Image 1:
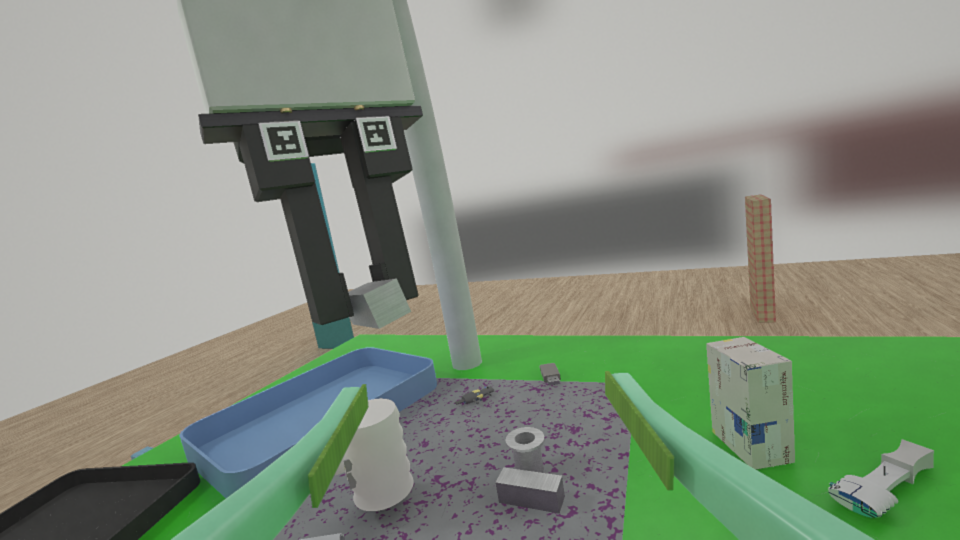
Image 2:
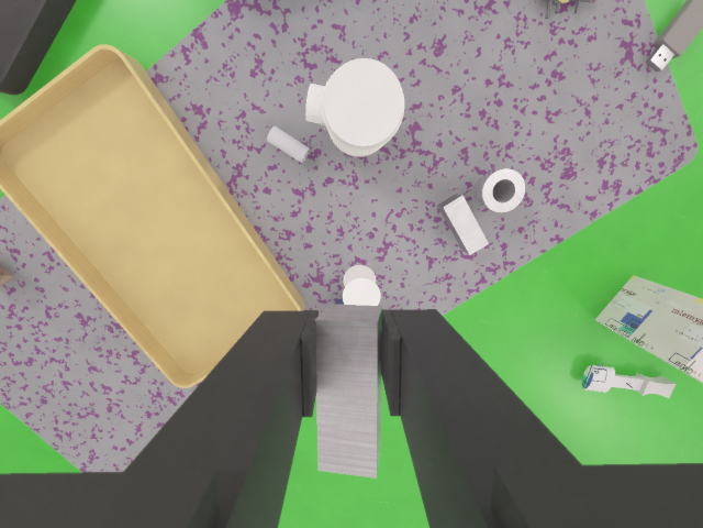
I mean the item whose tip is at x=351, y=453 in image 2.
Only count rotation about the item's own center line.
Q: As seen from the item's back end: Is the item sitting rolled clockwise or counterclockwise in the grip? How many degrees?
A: Clockwise, 11°

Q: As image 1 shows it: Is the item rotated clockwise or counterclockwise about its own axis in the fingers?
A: Counterclockwise
